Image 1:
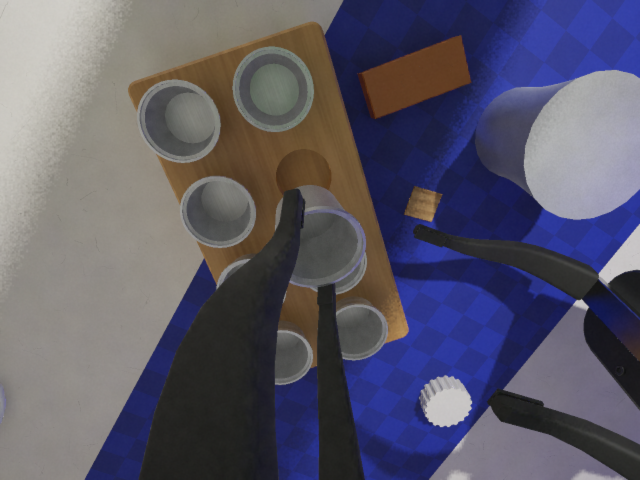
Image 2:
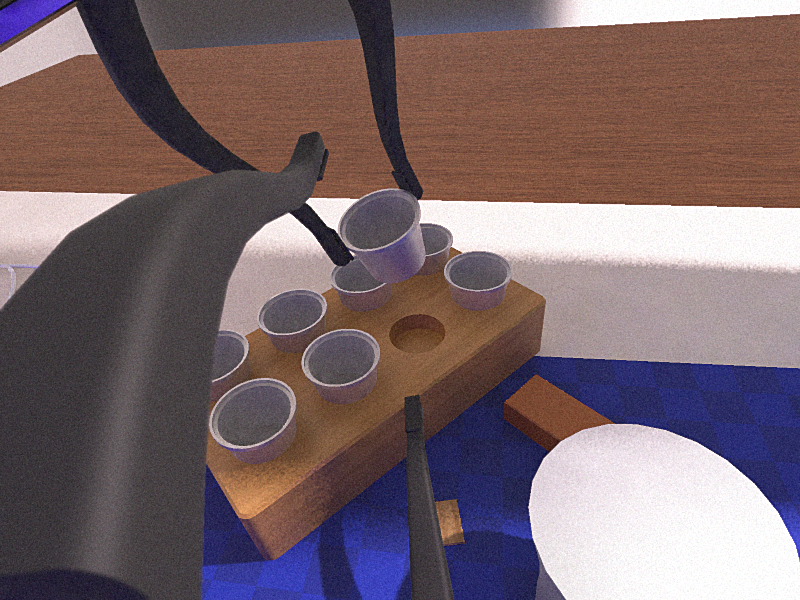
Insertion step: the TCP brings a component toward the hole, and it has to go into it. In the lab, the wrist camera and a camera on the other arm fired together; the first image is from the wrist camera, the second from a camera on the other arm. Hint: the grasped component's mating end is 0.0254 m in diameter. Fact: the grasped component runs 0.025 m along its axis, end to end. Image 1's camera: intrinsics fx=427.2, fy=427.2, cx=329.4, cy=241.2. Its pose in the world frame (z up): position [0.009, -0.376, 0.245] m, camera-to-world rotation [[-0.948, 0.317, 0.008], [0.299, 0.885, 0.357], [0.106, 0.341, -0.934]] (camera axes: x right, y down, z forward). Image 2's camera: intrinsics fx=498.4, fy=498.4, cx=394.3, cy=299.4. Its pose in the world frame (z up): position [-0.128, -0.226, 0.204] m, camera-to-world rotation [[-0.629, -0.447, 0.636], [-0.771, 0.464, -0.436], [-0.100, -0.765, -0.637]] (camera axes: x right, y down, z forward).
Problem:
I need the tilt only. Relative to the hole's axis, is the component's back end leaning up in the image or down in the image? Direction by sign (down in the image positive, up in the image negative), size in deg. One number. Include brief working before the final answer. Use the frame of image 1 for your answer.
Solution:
Leading end at [307, 213]
20 mm back along its center line: [316, 242]
If it were straight, that would be at [310, 229]
The difference has a component of 14.2 px down in the image
At about 2.63 px/mm, that's 14.2 / 2.63 = 5.4 mm
Its back end leans asin(5.4 / 20) = 16° that way, so its leading end points up in the image
Answer: 16
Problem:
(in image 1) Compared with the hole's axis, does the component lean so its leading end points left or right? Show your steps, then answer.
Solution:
Leading end at [307, 213]
20 mm back along its center line: [316, 242]
If it were straight, that would be at [310, 229]
The difference has a component of 5.7 px right
At about 2.78 px/mm, that's 5.7 / 2.78 = 2.1 mm
Its back end leans asin(2.1 / 20) = 6° that way, so its leading end points left
Answer: Left
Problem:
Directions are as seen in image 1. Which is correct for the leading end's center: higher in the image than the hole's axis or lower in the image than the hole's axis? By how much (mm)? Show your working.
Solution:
Leading end at [307, 213], hole at [303, 177]
Gap along the axis ≈ 45.0 mm
Pushed straight in, it lands at [302, 188]
Its miss has a component of 10.8 px down in the image
Scale that way ≈ 1.99 px/mm
Offset = 10.8 / 1.99 = 5.4 mm
Answer: Lower, 5.4 mm
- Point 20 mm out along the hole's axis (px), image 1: [306, 186]
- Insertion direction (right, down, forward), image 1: [-0.11, -0.34, 0.93]
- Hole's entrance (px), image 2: [417, 332]
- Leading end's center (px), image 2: [397, 260]
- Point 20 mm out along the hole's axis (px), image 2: [414, 301]
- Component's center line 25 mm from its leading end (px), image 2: [377, 218]
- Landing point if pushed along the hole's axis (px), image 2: [406, 335]
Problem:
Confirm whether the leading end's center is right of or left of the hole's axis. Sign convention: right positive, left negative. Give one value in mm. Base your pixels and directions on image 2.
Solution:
-5.4
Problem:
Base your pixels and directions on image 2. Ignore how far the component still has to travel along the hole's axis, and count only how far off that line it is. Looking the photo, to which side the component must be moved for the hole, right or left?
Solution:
Right
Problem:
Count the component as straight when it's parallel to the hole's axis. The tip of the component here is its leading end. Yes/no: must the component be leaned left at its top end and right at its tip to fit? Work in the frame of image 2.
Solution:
no
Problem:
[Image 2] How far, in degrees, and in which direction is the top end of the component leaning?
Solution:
13° to the left
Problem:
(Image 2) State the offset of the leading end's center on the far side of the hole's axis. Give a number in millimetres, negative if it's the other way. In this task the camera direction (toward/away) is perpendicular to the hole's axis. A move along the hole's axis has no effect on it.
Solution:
-0.9
